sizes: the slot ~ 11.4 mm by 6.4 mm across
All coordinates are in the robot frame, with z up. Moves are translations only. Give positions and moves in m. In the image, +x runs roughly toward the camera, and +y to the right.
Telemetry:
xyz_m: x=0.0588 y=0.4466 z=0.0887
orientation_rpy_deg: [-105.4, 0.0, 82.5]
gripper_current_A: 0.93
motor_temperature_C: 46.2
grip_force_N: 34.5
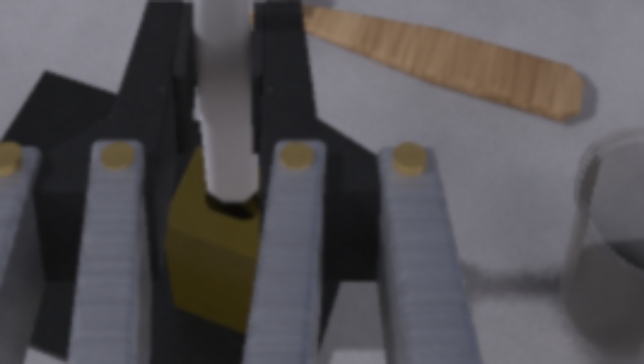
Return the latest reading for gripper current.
0.93 A
